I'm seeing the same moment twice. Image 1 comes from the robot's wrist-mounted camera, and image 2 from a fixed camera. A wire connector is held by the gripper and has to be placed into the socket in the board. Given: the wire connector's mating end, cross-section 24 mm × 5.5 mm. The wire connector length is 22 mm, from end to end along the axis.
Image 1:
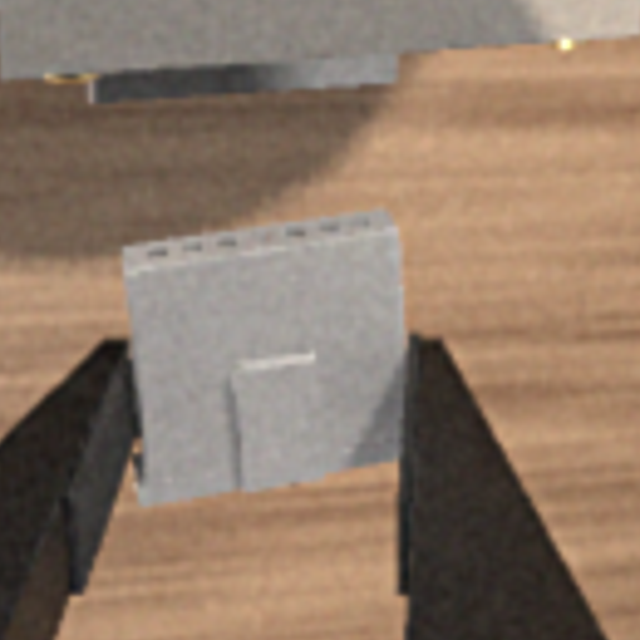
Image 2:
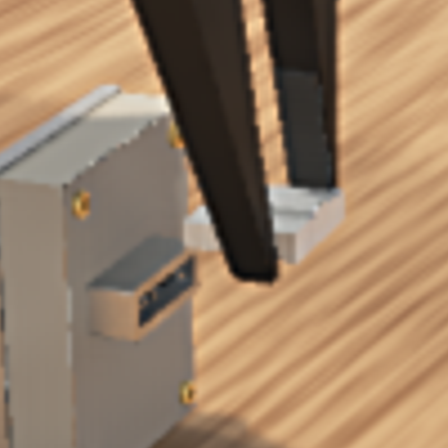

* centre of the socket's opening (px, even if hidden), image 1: (241, 76)
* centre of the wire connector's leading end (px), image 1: (260, 237)
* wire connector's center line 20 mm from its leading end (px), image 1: (276, 440)
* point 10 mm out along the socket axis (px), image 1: (243, 174)
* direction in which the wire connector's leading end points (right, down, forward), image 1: [-0.03, -0.96, -0.26]
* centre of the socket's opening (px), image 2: (167, 290)
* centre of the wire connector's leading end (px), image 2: (207, 213)
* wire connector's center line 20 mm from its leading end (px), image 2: (307, 225)
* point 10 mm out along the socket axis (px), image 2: (214, 297)
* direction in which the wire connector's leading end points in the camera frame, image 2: [-0.88, -0.12, 0.47]
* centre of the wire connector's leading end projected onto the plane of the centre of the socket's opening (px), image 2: (162, 207)
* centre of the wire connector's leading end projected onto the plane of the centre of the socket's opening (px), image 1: (258, 136)

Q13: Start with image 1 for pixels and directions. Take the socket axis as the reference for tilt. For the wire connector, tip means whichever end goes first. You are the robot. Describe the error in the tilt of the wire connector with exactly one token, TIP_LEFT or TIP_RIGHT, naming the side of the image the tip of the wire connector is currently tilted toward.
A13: TIP_LEFT

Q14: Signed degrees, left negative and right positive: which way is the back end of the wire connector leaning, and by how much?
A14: +3°

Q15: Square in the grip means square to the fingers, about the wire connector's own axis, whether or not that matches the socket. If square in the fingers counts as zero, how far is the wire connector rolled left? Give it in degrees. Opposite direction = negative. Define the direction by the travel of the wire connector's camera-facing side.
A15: -14

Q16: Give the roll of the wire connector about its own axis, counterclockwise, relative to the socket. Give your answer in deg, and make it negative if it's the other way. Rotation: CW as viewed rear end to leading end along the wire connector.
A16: -1

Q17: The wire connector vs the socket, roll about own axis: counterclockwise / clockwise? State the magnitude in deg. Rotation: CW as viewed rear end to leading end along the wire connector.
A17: clockwise, 1°

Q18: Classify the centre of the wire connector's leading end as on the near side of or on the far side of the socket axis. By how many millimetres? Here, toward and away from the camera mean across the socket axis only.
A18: near side, 17.3 mm

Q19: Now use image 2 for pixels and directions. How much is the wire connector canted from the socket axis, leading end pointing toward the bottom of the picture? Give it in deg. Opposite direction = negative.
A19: +1

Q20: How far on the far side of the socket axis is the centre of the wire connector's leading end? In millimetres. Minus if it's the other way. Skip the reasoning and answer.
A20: -7.5

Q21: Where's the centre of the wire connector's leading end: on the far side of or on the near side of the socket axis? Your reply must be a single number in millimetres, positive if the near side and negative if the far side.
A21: +7.5
